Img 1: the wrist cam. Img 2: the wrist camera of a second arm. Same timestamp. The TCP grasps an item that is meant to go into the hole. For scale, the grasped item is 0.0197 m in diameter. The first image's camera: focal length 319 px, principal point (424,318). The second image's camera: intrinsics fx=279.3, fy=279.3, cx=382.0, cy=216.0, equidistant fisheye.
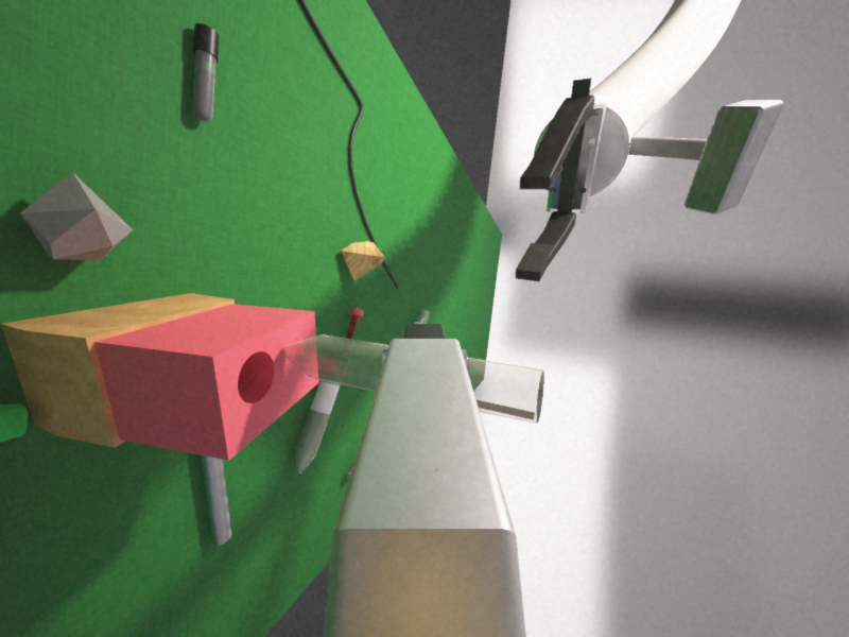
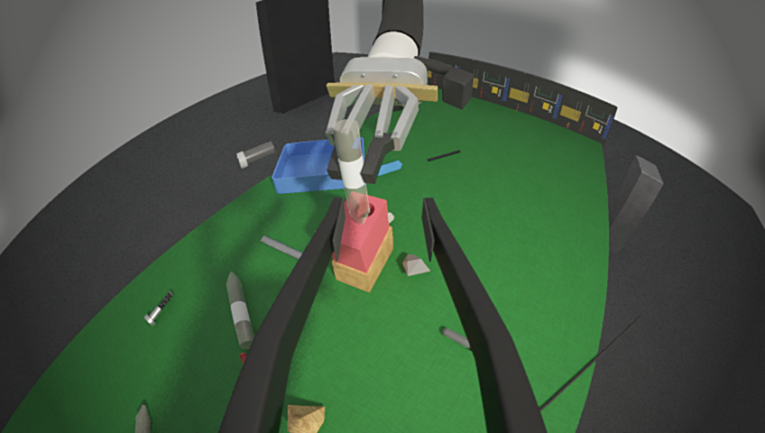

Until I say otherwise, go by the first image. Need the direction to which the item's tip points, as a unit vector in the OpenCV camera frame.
[-0.95, -0.12, 0.27]

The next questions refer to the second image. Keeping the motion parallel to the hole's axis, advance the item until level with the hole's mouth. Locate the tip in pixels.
(361,224)

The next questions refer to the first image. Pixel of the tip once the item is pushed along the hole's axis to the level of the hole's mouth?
(283,350)

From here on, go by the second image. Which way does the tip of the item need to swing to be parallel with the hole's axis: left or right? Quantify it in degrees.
Right, 2 deg

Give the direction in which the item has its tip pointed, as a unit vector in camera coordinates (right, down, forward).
[0.06, 0.68, 0.73]

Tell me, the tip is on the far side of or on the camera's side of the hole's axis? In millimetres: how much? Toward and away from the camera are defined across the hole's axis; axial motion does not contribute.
Camera's side, 17.6 mm

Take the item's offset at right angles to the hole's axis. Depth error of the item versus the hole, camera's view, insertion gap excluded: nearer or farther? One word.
nearer

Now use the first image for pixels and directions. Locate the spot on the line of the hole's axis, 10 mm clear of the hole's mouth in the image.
(279,380)

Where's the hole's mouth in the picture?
(257,377)

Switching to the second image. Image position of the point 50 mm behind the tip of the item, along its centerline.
(355,186)

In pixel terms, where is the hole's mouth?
(364,209)

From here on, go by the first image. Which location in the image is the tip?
(285,350)

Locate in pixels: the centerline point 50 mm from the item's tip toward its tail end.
(386,368)

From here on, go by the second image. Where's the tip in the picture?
(361,223)

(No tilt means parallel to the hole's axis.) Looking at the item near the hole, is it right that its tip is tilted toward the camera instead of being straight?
Yes

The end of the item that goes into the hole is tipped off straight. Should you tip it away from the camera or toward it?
away

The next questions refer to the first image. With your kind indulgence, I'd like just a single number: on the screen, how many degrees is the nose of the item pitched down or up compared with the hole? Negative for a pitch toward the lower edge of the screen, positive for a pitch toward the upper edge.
+3°

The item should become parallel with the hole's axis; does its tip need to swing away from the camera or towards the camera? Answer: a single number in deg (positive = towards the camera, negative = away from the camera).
4

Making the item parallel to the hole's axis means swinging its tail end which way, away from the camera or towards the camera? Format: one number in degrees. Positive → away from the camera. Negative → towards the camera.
4
